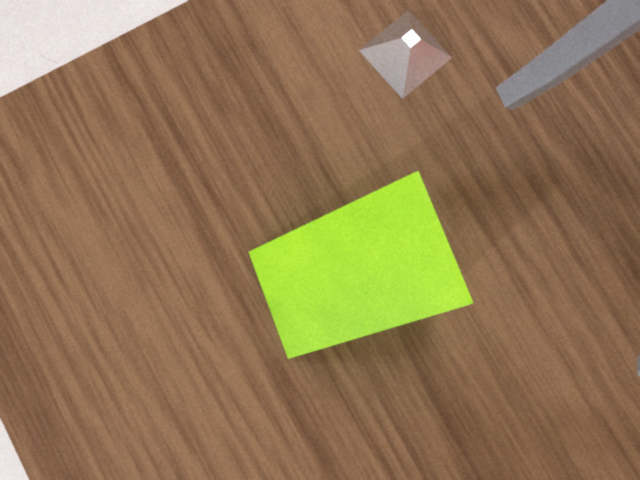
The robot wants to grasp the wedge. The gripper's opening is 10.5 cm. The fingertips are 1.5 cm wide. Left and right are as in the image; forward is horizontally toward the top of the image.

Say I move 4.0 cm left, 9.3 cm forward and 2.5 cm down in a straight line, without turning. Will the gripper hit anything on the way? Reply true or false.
false
